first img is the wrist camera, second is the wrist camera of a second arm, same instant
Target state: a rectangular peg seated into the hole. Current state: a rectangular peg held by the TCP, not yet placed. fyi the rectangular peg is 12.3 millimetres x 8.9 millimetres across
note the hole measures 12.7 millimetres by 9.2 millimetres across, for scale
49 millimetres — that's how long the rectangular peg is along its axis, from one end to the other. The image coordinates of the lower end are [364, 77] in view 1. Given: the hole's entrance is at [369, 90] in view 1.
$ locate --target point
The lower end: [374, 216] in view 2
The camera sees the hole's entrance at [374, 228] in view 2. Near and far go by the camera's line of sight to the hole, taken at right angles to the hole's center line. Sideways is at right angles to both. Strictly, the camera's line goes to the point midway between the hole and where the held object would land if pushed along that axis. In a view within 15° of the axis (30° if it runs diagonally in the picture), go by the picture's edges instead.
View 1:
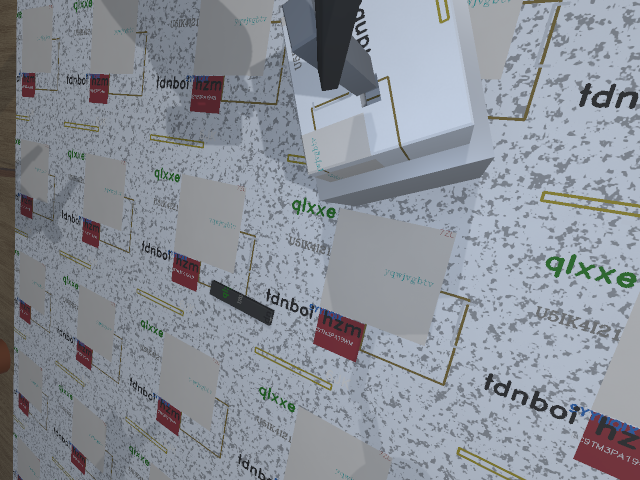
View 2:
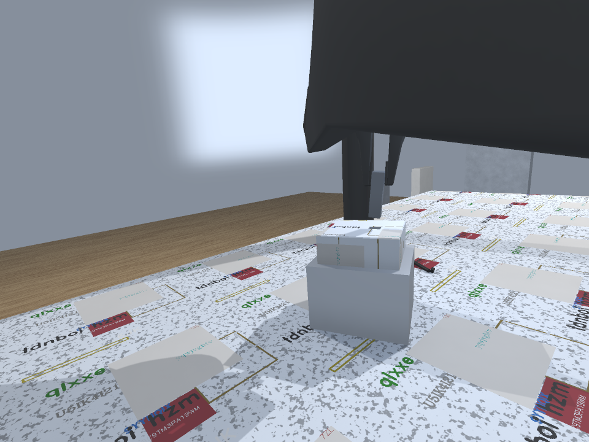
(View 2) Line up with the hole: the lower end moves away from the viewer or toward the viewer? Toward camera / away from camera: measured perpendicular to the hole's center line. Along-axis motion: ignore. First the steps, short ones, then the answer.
View 2: lower end at [374, 216], hole at [374, 228]
View 1: lower end at [364, 77], hole at [369, 90]
Let g be the gap along the axis, d the offset away from view 2's camera, and s the offset to the right in view 2
s ≈ 0.1 mm
In view 2 it looks 11.9 mm out along the axis: 0.97 g + 0.24 d = 11.9
In view 1 it looks 1.1 mm across the axis (right is positive): 0.98 d - 0.19 s = 1.1
Solving: g = 12.0 mm, d = 1.1 mm
=> toward
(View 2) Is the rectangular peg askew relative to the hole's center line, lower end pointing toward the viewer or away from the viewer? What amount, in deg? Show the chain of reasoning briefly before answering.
If it were straight, the rectangular peg would be seen about 78° from end-on
It's seen about 71° from end-on
Its back end leans 78 - 71 = 7° toward the viewer, so its lower end points away from the viewer
=> away, 7°
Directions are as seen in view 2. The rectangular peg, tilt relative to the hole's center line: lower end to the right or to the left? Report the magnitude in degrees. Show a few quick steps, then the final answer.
Lower end at [374, 216]
30 mm back along its center line: [377, 189]
If it were straight, that would be at [374, 189]
The difference has a component of 2.7 px to the right
At about 0.99 px/mm, that's 2.7 / 0.99 = 2.7 mm
Its back end leans asin(2.7 / 30) = 5° that way, so its lower end points to the left
=> left, 5°
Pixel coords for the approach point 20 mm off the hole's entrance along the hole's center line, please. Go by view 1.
[355, 69]
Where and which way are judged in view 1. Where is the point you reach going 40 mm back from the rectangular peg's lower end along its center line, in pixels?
[316, 34]
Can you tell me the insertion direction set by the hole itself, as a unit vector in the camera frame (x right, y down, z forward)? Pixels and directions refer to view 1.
[0.42, -0.07, 0.91]
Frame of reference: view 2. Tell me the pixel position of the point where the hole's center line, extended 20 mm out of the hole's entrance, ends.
[374, 209]
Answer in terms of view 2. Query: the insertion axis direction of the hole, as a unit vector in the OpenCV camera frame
[0.07, 0.97, 0.22]
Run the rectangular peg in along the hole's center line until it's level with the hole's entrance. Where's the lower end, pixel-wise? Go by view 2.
[374, 227]
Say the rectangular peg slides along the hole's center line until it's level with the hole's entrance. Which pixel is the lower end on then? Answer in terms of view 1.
[371, 89]
